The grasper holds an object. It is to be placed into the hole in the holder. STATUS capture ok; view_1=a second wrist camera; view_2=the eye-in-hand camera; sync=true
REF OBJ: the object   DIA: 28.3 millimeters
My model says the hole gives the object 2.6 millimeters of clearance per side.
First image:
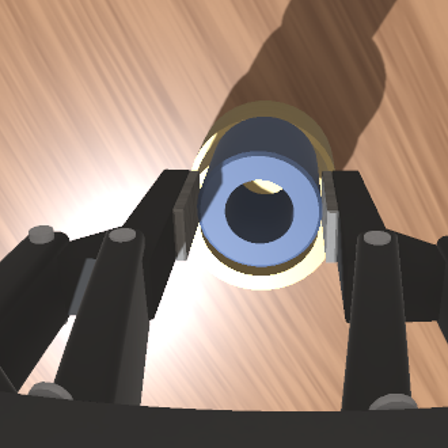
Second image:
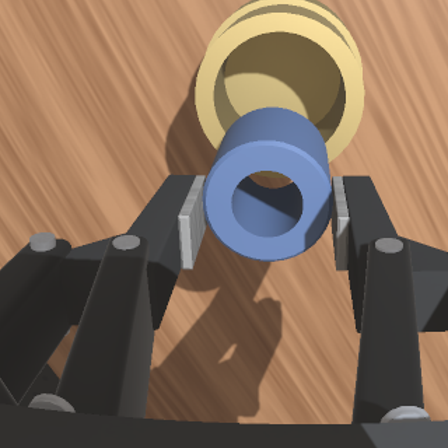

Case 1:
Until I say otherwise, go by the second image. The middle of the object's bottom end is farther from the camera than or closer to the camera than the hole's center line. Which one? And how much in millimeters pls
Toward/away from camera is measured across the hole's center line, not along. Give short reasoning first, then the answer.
The second image: leading end at (273, 160), hole at (279, 97)
The first image: leading end at (264, 167), hole at (259, 223)
Let g be the gap along the axis, d the offset away from the second image's camera, and s the offset to the right in the second image
s ≈ 0.5 mm
In the second image it looks 16.3 mm out along the axis: 0.22 g + 0.97 d - 0.01 s = 16.3
In the first image it looks -15.1 mm out along the axis: 0.41 g - 0.91 d - 0.01 s = -15.1
Solving: g = 0.3 mm, d = 16.7 mm
So: 16.7 mm farther
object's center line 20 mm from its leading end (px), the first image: (261, 195)
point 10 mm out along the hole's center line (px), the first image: (257, 238)
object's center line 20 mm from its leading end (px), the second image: (269, 187)
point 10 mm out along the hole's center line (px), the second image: (278, 106)
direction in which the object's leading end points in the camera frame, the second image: [0.00, -0.29, 0.96]
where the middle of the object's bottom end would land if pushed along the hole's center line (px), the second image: (273, 160)
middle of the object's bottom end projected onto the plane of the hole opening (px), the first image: (264, 167)
